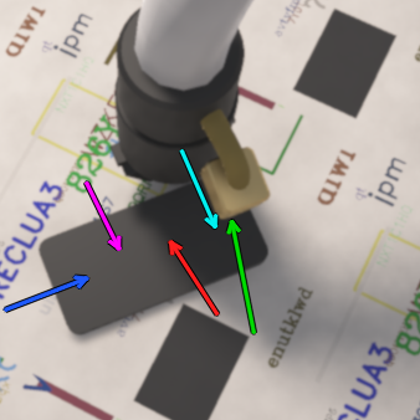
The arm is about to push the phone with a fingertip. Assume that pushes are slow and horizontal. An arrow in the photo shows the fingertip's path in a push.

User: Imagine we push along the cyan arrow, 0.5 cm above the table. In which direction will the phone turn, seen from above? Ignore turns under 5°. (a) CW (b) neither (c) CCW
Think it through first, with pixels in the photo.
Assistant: The push goes from (181, 151) to (215, 226).
In the photo, it goes mostly down.
The center of mass is at (153, 251).
The push's line passes right of the center of mass.
Pushing down, right of the center of mass, turns it clockwise.
Answer: a
